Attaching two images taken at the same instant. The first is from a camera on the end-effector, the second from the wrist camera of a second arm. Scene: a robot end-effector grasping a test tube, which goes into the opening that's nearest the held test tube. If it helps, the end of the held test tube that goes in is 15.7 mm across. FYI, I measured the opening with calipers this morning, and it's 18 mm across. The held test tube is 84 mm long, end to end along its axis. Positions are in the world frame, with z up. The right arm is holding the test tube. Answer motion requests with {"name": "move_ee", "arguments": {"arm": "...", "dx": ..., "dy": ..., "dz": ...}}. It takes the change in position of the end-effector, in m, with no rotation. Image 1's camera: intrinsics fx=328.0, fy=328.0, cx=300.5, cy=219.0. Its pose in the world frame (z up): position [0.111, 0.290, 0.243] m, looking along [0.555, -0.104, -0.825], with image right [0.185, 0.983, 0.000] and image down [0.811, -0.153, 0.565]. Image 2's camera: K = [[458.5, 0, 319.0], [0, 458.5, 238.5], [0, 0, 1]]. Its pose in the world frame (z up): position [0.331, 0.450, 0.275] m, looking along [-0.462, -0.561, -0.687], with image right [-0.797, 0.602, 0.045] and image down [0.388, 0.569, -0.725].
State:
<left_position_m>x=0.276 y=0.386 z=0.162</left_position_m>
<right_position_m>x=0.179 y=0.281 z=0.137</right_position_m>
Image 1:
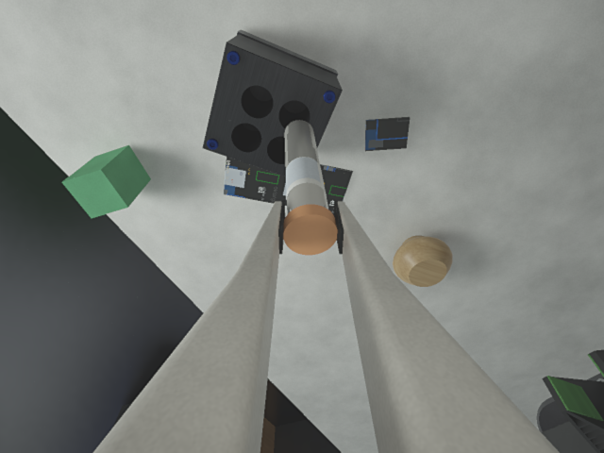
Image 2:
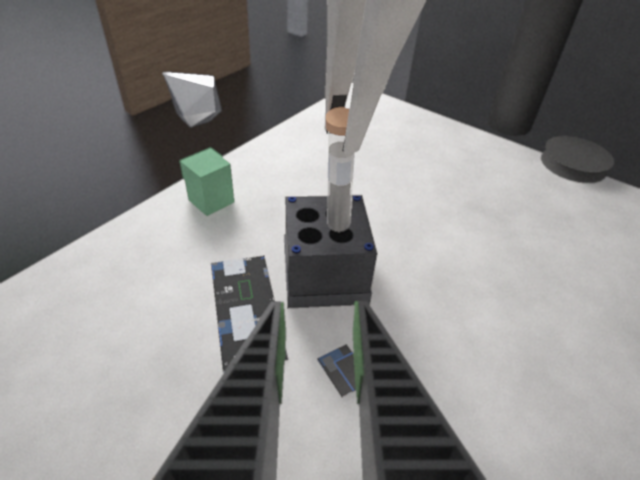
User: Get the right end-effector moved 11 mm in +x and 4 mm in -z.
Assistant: {"name": "move_ee", "arguments": {"arm": "right", "dx": 0.011, "dy": 0.000, "dz": -0.004}}

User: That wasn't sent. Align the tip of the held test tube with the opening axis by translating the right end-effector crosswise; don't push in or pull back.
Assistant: {"name": "move_ee", "arguments": {"arm": "right", "dx": -0.005, "dy": -0.002, "dz": 0.000}}
